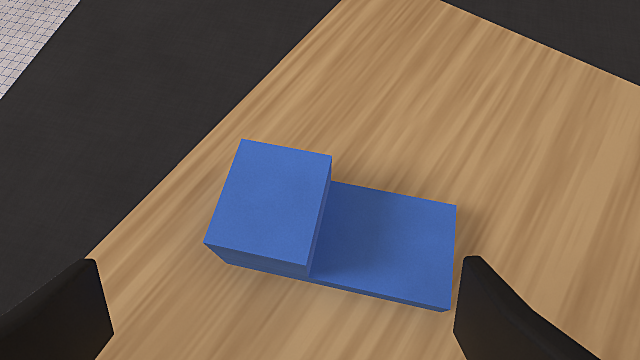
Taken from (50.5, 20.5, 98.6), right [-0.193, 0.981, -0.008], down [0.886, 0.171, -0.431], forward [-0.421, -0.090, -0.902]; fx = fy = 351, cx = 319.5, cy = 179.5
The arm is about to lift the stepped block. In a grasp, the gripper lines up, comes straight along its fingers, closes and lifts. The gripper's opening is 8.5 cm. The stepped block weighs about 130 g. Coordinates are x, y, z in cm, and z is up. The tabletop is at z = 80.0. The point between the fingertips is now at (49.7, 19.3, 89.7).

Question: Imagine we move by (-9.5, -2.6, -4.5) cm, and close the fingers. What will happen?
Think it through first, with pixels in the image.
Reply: Open fingertips: (198, 94) and (376, 92)
Their height above the table: 5.3 cm
Way in: clear.
Between the pads: nothing. They close 1.0 cm to the side of it.
Answer: The fingers miss it, and close on air.

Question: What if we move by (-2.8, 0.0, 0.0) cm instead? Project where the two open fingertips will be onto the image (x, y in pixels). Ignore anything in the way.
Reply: (151, 193) and (460, 191)

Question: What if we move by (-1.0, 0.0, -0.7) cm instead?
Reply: (135, 263) and (450, 261)

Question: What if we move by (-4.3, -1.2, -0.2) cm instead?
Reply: (137, 144) and (418, 142)

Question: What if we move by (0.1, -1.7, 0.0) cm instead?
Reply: (40, 287) and (387, 285)

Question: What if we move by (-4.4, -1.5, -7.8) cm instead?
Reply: (204, 220) and (374, 219)
